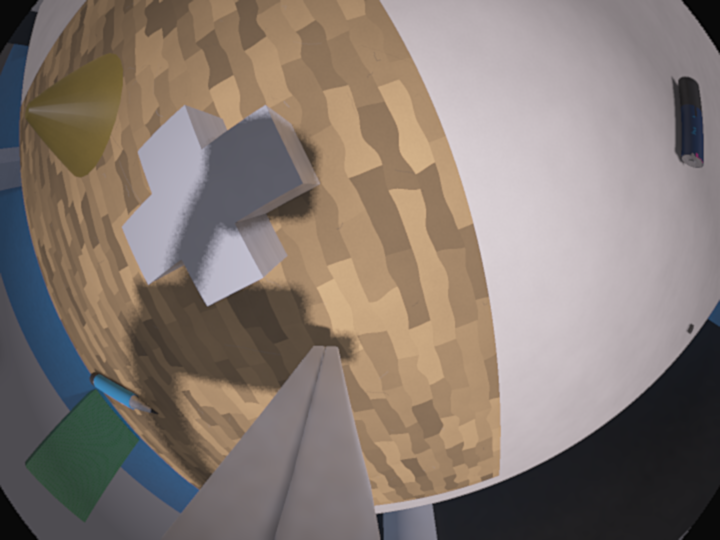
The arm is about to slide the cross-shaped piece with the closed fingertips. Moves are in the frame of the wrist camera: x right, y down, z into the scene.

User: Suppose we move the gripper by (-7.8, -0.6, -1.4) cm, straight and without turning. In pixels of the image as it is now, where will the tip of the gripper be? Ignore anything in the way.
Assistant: (151, 337)

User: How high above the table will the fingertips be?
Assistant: 2.8 cm

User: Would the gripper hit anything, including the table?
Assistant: No
